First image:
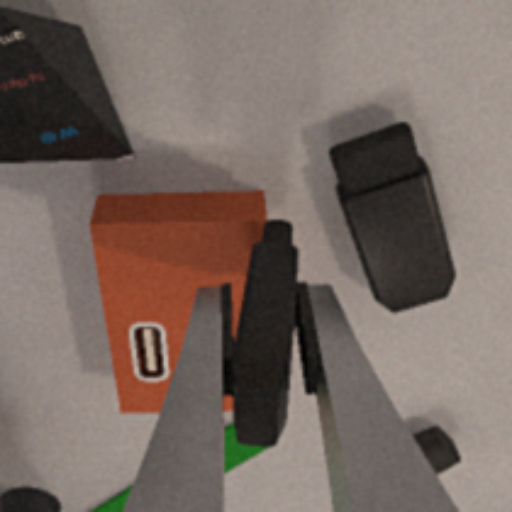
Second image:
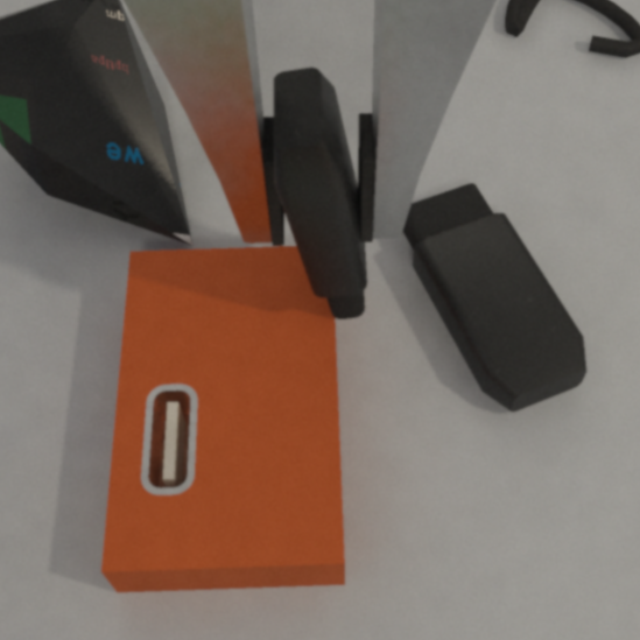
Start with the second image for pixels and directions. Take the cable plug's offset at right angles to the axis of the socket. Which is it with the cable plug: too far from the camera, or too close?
Too far from the camera, 25.9 mm.
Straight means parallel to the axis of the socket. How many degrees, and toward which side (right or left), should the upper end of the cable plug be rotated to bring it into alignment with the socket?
8.7° to the right
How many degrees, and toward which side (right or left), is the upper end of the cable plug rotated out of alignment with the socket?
8.7° to the left
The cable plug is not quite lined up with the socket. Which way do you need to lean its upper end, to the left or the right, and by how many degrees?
To the right, 8.7°
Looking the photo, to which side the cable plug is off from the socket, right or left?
Right
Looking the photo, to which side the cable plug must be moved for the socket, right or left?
Left
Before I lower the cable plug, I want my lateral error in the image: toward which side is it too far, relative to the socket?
The right.
